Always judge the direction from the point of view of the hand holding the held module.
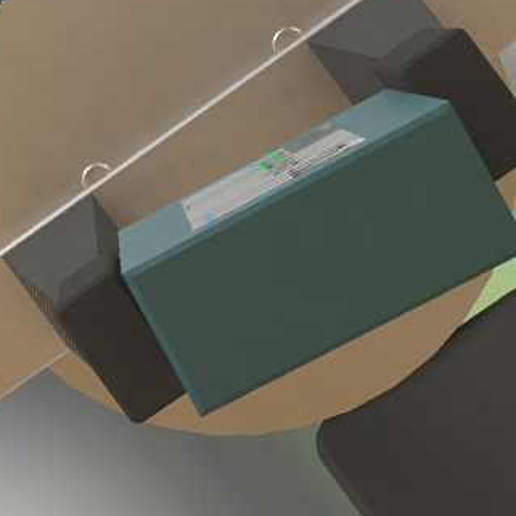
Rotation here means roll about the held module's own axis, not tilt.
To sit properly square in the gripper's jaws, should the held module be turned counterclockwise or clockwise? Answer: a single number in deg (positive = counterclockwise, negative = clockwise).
-7.2
